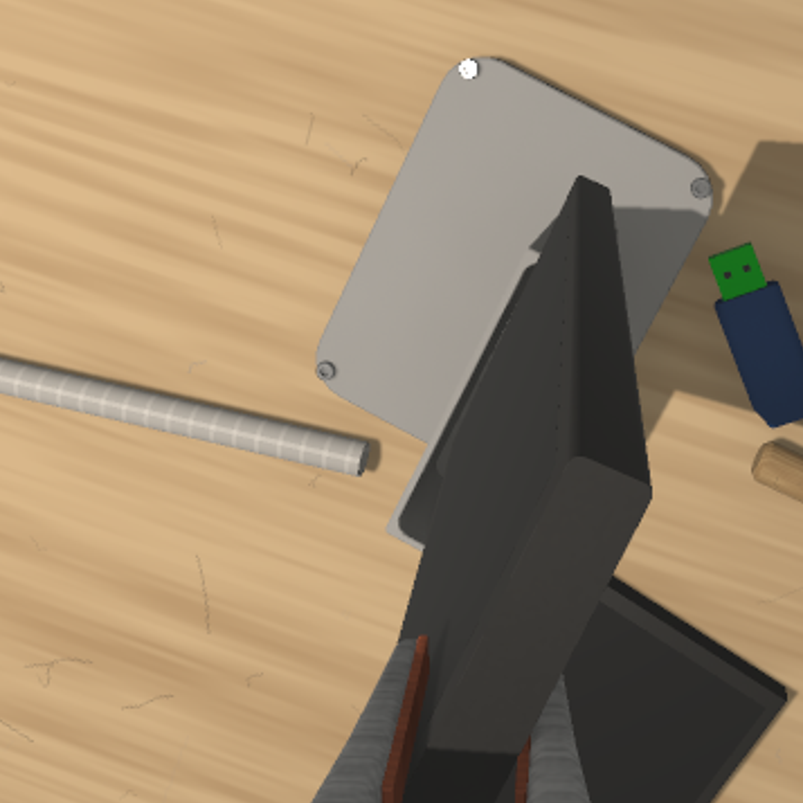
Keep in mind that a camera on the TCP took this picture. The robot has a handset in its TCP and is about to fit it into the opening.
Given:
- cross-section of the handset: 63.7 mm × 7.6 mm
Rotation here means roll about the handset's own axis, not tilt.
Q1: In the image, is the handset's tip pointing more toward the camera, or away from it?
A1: away
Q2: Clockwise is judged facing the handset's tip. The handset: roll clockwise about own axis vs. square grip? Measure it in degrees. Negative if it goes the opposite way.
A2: -24
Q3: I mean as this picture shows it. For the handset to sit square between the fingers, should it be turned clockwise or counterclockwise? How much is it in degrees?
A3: 24 deg counterclockwise
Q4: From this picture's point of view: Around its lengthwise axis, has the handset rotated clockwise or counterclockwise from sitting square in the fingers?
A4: clockwise
